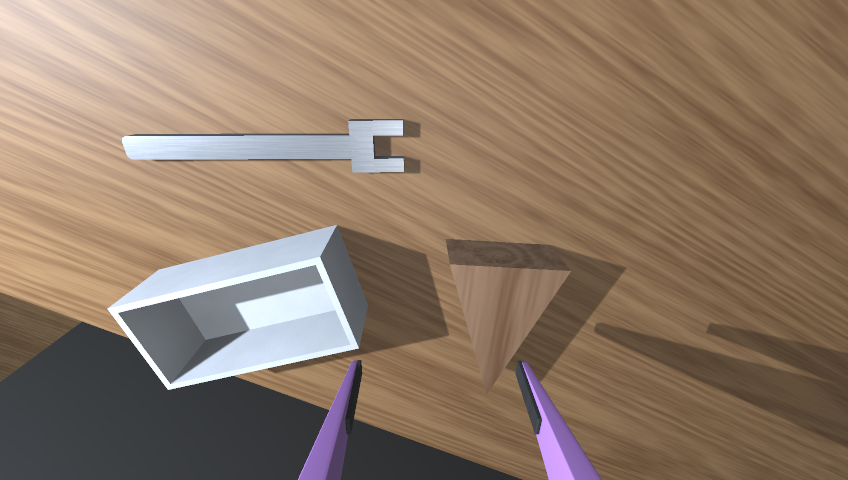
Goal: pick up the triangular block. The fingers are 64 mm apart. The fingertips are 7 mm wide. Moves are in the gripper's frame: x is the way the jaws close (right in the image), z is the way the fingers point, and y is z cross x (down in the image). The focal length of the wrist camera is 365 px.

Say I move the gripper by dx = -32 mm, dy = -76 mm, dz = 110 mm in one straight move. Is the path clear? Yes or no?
No
